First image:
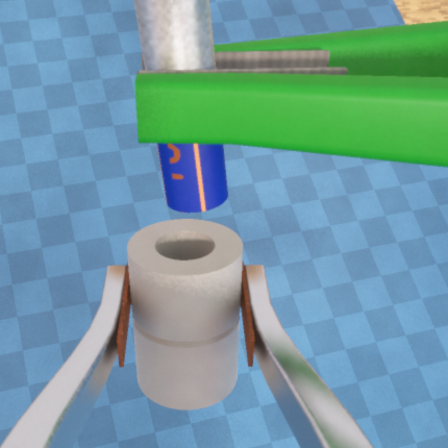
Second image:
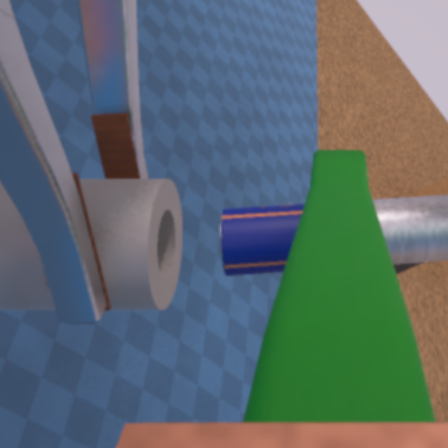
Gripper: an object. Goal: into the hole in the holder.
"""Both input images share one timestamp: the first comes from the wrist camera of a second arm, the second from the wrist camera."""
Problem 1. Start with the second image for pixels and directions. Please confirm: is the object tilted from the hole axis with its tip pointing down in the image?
yes

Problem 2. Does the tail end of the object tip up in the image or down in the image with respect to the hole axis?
up

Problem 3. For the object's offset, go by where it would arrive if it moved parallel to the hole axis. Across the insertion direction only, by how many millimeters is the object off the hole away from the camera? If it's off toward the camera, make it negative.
-3.8 mm

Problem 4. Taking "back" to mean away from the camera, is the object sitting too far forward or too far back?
too far forward

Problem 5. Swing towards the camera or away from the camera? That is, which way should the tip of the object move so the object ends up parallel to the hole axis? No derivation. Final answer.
away

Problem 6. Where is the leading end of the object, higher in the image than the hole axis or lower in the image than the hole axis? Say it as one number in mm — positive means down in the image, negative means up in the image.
-0.2
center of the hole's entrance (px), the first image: (184,244)
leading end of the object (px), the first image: (197,199)
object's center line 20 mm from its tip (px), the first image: (186,113)
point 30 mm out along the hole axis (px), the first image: (182,124)
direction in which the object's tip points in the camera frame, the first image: [0.13, 0.83, 0.54]
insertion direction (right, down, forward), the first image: [0.01, 0.84, 0.54]
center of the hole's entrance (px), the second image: (166,243)
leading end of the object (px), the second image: (223,242)
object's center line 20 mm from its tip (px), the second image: (317,236)
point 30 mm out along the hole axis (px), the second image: (303,243)
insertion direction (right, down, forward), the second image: [-1.00, 0.00, 0.00]
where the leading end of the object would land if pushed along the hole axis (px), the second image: (162,242)
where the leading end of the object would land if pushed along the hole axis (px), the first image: (197,249)

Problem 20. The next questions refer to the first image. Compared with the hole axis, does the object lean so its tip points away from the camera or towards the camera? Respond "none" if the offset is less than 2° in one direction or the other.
none

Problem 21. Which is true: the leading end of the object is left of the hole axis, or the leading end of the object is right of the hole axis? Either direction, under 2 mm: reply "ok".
right

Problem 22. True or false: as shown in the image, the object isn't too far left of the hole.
True
